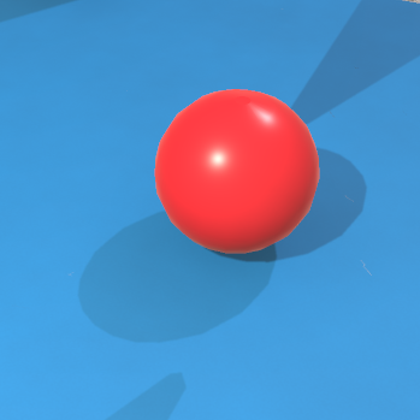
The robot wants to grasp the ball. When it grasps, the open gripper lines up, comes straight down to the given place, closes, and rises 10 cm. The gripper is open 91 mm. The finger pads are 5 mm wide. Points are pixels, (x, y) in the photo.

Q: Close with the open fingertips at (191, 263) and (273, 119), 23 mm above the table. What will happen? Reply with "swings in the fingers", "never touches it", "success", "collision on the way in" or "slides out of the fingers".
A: success
